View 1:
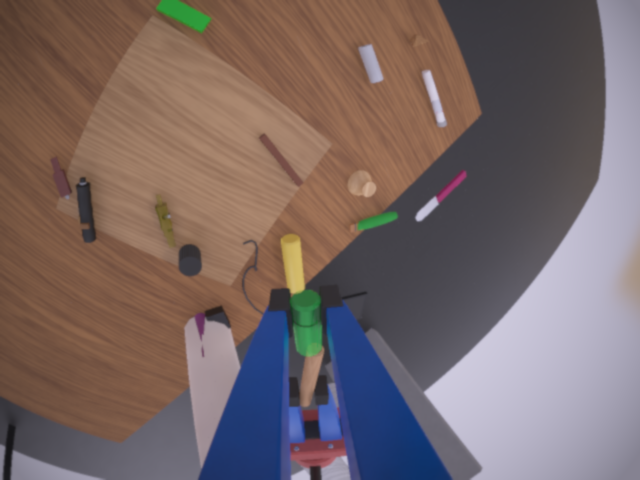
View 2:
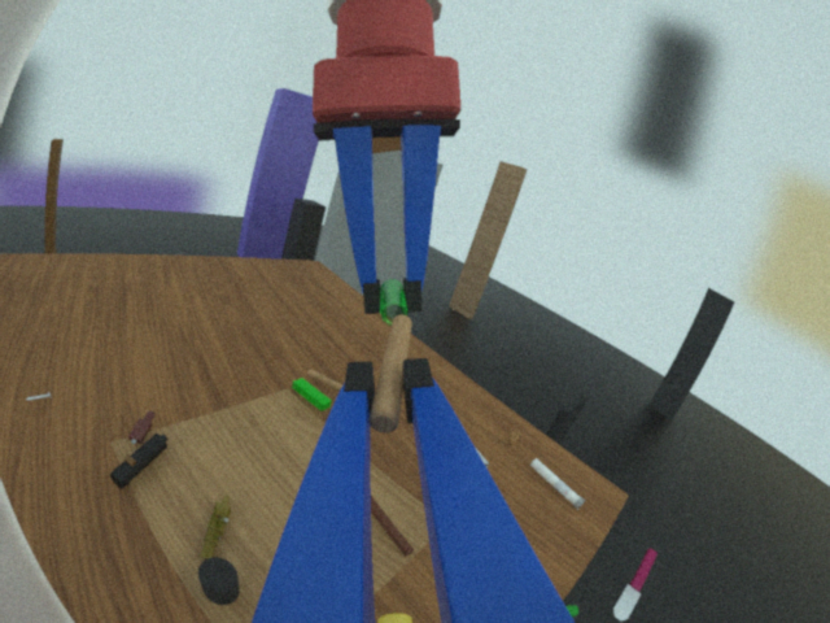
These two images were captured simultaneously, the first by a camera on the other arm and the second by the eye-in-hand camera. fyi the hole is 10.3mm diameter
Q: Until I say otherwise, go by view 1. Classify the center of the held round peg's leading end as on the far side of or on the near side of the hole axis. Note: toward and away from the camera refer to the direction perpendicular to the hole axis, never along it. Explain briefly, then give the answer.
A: View 1: tip at [315, 348], hole at [308, 346]
View 2: tip at [402, 322], hole at [394, 314]
Let g be the gap along the axis, d the offset away from view 1's camera, and s the offset to the right in view 1
s ≈ 3.7 mm
In view 1 it looks 1.6 mm out along the axis: 0.56 g - 0.83 d + 0.02 s = 1.6
In view 2 it looks 4.6 mm out along the axis: 0.41 g + 0.91 d + 0.04 s = 4.6
Solving: g = 6.0 mm, d = 2.2 mm
Final answer: far side

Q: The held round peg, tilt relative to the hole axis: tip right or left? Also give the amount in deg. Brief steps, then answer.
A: Tip at [315, 348]
50 mm back along its center line: [307, 386]
If it were straight, that would be at [317, 385]
The difference has a component of 10.0 px left
At about 1.41 px/mm, that's 10.0 / 1.41 = 7.1 mm
Its back end leans asin(7.1 / 50) = 8° that way, so its tip points right
Final answer: right, 8°

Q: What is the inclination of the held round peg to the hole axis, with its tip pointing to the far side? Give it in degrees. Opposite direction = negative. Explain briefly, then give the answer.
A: Tip at [315, 348]
50 mm back along its center line: [307, 386]
If it were straight, that would be at [317, 385]
The difference has a component of 0.4 px to the near side
At about 1.21 px/mm, that's 0.4 / 1.21 = 0.3 mm
Its back end leans asin(0.3 / 50) = 0° that way
Final answer: 0

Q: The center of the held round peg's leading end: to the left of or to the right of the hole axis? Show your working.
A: Tip at [315, 348], hole at [308, 346]
Gap along the axis ≈ 6.0 mm
Pushed straight in, it lands at [315, 342]
Its miss has a component of 6.7 px right
Scale that way ≈ 1.8 px/mm
Offset = 6.7 / 1.8 = 3.7 mm
Final answer: right
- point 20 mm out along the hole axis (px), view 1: [310, 364]
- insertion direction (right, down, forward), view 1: [-0.01, -0.84, -0.54]
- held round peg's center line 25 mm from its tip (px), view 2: [397, 346]
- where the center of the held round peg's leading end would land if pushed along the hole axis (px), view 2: [401, 317]

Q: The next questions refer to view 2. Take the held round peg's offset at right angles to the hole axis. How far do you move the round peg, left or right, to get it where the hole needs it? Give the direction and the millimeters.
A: 3.6 mm left

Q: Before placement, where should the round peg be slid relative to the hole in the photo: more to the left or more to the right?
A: It should be slid more to the left.

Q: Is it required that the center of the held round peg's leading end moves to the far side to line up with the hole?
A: no

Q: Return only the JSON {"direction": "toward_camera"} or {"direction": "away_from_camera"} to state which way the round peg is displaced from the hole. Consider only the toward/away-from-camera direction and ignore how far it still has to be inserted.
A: {"direction": "away_from_camera"}
